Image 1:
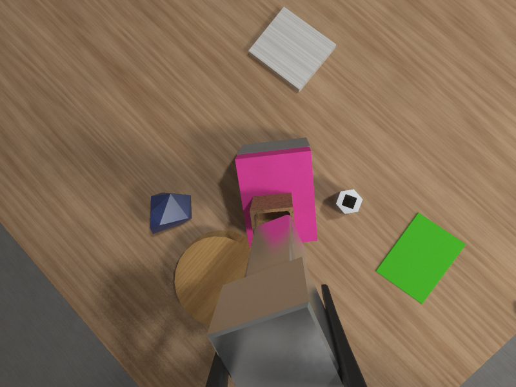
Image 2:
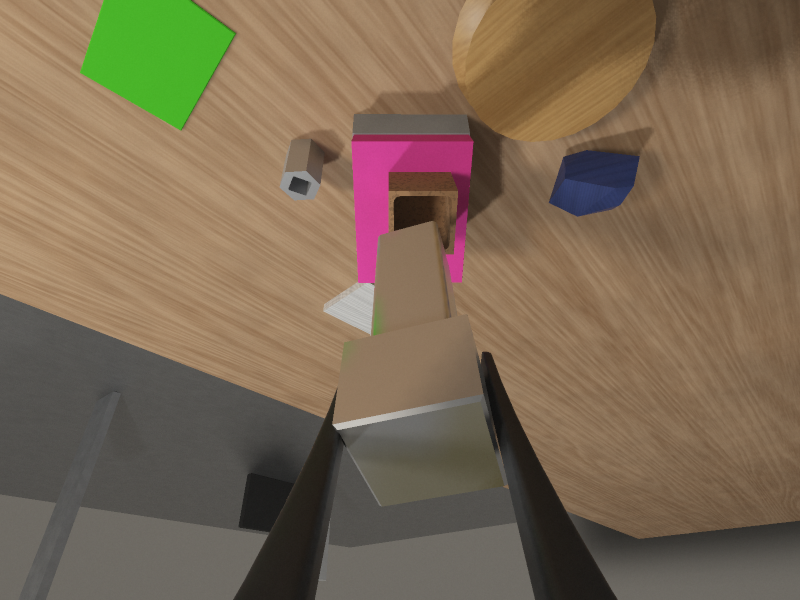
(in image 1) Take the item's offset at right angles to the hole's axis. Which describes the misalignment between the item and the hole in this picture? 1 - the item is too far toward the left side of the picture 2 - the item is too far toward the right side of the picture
2
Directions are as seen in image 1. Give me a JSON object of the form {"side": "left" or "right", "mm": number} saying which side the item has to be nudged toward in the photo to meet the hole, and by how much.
{"side": "left", "mm": 4}
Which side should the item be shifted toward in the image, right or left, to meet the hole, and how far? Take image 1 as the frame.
Left, 4 mm
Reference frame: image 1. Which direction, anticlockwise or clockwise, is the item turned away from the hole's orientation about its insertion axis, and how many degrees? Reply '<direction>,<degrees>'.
anticlockwise,17
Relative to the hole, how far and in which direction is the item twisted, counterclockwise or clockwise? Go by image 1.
It's twisted 17° counterclockwise.
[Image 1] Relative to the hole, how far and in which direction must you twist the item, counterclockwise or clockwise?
Twist it 17° clockwise.
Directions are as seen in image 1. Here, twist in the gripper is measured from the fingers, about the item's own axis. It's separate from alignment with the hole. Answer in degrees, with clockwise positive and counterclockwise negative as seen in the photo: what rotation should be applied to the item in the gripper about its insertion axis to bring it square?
+17°
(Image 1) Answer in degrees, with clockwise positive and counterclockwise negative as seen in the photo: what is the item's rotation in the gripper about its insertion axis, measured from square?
-17°
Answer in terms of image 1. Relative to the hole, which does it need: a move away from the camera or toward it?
away
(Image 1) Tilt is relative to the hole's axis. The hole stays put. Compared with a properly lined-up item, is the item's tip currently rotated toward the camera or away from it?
The tip is rotated 5° away from the camera.
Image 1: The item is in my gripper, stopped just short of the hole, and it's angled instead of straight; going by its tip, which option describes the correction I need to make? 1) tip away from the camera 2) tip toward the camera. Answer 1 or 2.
2
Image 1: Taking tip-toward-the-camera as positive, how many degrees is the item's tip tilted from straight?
-5 degrees
